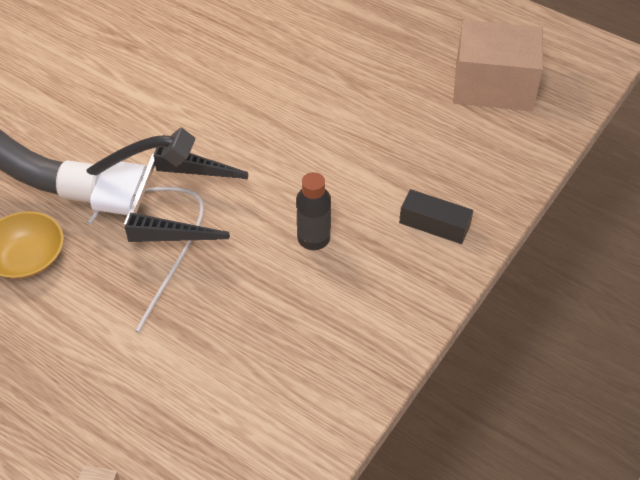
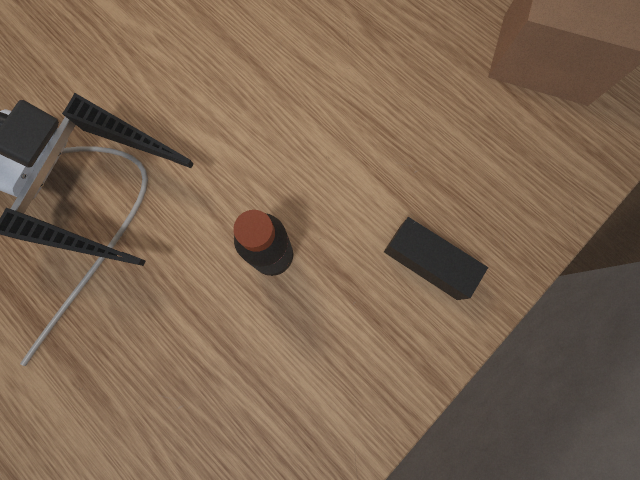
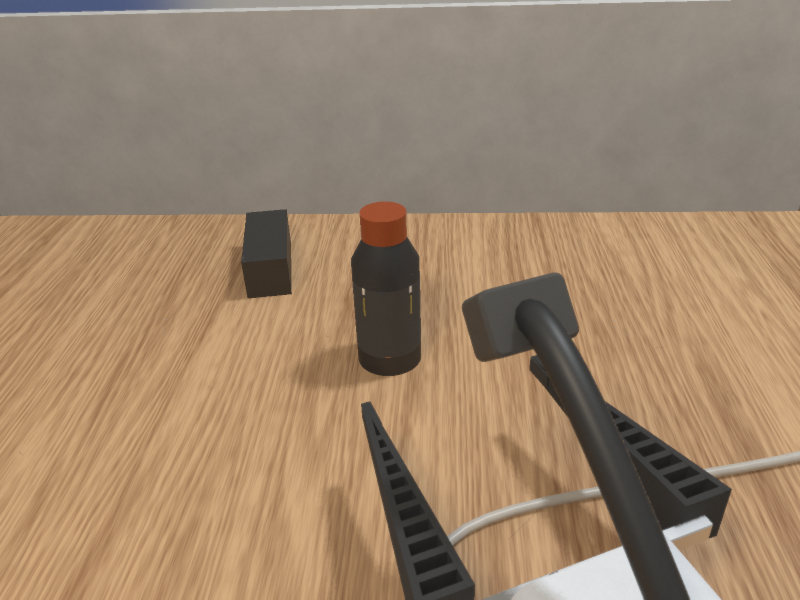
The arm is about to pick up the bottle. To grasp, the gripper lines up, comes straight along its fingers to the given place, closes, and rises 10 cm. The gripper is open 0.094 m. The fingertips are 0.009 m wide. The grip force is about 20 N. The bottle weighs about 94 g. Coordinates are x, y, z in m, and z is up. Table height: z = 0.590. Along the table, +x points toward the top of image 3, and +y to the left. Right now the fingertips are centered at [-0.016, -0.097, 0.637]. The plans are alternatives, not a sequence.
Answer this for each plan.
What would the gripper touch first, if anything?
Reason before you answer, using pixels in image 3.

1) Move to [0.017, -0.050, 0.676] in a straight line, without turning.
Path of the gripper's tip: [453, 384] to [363, 292]
Height above the table: 0.047 m to 0.086 m
Nothing is in the way.
Answer: Nothing

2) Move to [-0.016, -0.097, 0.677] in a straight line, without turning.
Path of the gripper's tip: [453, 384] to [453, 323]
Height above the table: 0.047 m to 0.087 m
Nothing is in the way.
Answer: Nothing

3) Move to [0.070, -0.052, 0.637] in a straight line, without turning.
Path of the gripper's tip: [453, 384] to [374, 299]
Height above the table: 0.047 m to 0.047 m
Nothing is in the way.
Answer: Nothing
